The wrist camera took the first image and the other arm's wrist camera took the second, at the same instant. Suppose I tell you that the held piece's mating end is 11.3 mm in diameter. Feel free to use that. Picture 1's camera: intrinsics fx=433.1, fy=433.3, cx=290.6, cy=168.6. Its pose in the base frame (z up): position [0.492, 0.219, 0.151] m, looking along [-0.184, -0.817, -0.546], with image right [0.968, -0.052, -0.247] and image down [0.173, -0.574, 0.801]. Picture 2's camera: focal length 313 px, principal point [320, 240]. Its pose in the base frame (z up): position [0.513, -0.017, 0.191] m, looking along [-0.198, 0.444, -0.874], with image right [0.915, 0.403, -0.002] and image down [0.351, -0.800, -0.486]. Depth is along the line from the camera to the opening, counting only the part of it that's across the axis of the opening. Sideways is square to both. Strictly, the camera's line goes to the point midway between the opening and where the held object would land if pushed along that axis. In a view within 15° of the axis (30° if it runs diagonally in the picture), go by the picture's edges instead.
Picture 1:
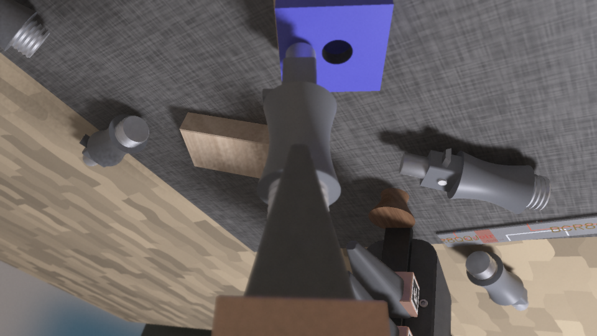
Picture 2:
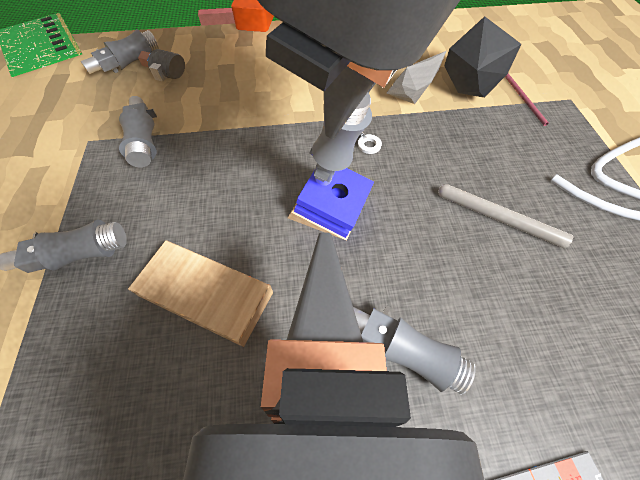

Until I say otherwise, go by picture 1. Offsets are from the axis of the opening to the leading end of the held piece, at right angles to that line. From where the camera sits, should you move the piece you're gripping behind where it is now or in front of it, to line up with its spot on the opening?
Behind
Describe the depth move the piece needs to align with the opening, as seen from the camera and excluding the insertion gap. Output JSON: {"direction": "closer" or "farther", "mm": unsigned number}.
{"direction": "farther", "mm": 1.5}
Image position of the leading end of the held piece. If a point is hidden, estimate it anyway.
[300, 53]
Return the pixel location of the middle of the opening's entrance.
[337, 52]
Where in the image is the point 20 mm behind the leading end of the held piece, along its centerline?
[300, 92]
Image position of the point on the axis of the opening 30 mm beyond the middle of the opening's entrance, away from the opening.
[340, 111]
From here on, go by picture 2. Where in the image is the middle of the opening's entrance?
[340, 190]
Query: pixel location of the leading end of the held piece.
[323, 178]
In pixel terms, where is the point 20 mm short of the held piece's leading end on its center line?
[329, 160]
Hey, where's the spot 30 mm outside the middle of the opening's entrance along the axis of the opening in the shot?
[353, 163]
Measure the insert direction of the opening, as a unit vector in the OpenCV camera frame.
[-0.21, 0.39, 0.90]
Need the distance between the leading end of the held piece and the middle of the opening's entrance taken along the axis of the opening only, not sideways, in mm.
1.6
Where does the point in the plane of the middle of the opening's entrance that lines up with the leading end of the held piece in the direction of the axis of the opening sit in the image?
[322, 180]
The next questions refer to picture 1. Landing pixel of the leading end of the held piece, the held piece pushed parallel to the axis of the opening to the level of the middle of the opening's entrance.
[300, 51]
